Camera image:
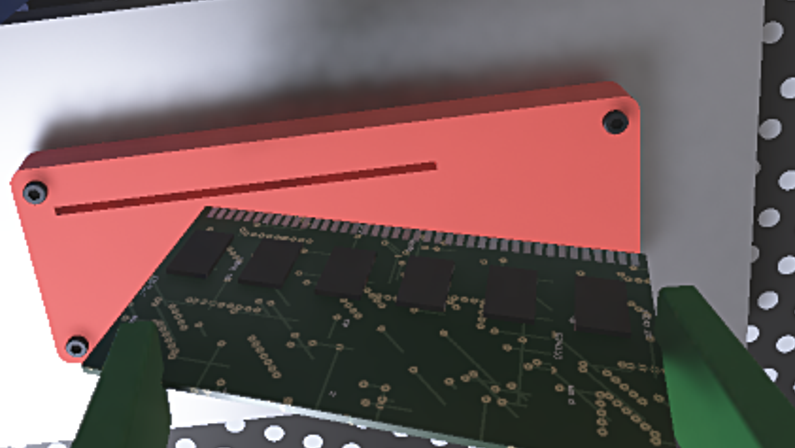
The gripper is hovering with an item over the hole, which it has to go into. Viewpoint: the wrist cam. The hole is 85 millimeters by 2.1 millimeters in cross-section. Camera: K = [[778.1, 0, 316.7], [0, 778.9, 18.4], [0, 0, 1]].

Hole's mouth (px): (244, 188)
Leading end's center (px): (407, 230)
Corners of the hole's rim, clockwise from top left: (60, 206), (429, 162), (430, 170), (62, 214)
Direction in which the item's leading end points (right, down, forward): [0.29, -0.32, 0.90]
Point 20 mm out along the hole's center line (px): (237, 241)
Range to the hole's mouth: 17.6 cm
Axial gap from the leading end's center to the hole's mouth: 23 mm
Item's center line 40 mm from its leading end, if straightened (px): (442, 389)
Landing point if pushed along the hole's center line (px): (394, 172)
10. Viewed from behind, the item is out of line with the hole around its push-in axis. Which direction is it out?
Clockwise
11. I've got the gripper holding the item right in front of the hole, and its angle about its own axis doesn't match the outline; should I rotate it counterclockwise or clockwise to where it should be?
Rotate it 3° counterclockwise.
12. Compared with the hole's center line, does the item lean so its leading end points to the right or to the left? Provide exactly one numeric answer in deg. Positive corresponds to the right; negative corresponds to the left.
+18
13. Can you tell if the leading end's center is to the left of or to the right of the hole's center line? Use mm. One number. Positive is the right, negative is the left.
+33
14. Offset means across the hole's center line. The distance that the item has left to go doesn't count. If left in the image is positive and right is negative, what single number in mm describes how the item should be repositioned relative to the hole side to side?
+33 mm
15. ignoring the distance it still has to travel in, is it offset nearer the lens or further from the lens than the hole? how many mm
nearer the lens, 3 mm
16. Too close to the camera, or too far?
Too close.
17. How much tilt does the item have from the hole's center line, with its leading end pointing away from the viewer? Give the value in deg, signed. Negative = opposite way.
-1
